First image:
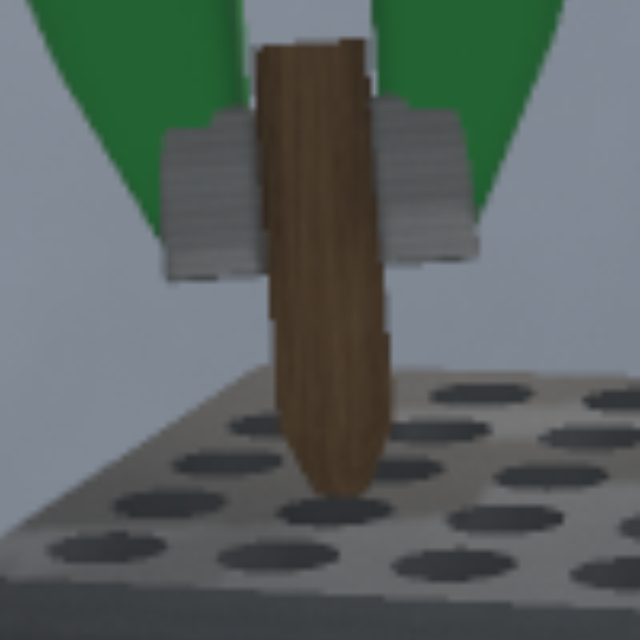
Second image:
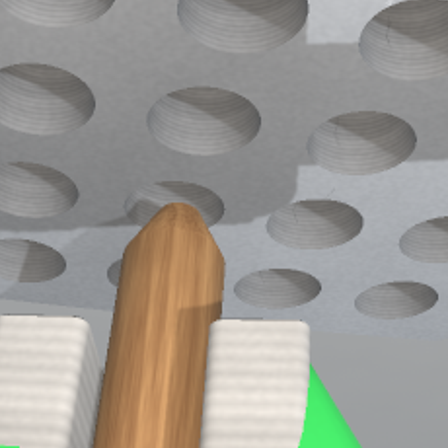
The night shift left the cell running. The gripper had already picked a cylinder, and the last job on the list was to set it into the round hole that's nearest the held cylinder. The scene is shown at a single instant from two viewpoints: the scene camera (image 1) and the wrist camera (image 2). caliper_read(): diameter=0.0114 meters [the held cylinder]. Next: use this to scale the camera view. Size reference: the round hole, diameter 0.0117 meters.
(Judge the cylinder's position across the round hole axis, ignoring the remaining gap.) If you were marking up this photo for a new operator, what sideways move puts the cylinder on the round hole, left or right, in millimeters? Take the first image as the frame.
Left, 0.7 mm

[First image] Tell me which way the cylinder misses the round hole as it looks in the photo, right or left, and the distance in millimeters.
Right, 0.7 millimeters

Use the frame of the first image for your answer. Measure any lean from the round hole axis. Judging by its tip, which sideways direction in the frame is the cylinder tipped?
Right

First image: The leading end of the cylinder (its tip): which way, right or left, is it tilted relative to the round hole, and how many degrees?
Right, 2°

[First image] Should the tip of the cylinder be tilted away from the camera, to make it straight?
Yes

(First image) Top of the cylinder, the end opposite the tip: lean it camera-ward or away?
Camera-ward

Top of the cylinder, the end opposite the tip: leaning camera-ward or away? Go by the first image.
Away
